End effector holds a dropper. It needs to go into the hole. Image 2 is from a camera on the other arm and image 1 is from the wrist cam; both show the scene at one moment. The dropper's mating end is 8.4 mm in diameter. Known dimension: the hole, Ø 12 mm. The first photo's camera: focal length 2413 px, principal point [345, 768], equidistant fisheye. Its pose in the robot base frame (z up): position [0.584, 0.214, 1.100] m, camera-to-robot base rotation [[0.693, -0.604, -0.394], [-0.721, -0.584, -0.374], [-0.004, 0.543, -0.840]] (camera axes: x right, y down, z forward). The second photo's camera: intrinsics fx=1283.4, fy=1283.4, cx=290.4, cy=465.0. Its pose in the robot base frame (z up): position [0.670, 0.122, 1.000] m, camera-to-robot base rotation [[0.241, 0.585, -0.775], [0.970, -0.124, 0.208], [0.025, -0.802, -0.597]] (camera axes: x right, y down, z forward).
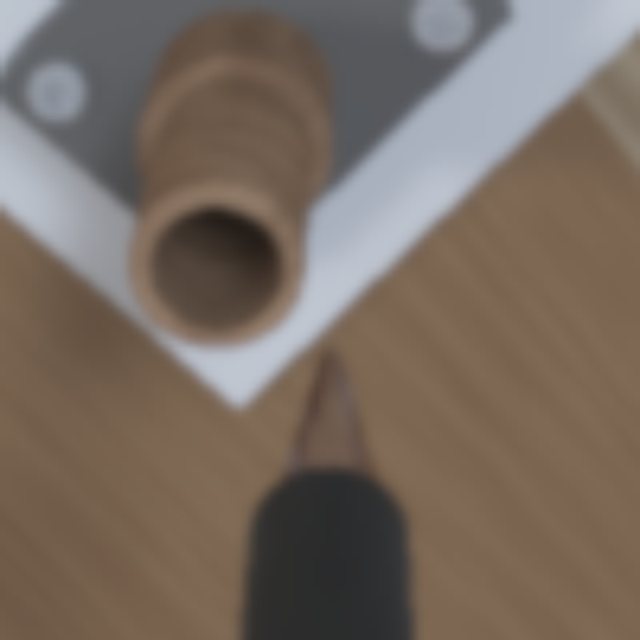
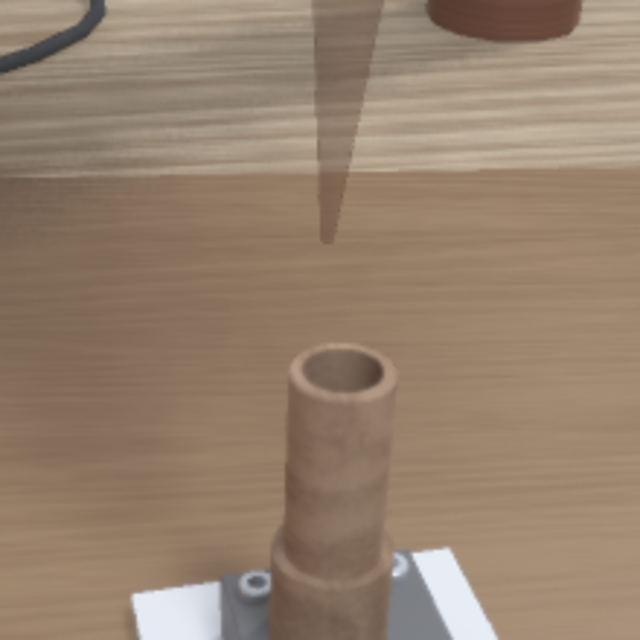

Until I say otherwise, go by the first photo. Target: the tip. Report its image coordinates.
[331, 359]

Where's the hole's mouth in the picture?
[216, 269]

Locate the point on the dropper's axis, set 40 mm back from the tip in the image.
[328, 582]

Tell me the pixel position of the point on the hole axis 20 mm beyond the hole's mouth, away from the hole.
[203, 357]

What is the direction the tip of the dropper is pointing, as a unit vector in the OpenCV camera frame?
[0.00, -0.51, 0.86]

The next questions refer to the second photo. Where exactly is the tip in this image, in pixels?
[326, 240]

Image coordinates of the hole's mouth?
[343, 370]

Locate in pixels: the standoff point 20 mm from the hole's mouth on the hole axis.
[350, 245]

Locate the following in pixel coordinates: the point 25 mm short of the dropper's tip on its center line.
[343, 45]

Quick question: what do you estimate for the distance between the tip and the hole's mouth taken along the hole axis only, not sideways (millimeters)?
26 mm

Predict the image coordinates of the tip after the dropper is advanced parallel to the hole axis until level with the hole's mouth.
[319, 408]

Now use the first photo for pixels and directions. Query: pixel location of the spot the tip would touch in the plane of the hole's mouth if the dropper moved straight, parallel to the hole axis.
[334, 245]

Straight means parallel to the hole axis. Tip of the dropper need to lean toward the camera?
Yes

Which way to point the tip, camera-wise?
Toward the camera.

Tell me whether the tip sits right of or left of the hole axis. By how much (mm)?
Right, 10 mm

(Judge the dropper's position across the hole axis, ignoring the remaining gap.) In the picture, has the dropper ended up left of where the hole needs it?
No

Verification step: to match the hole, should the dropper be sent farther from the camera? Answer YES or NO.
YES
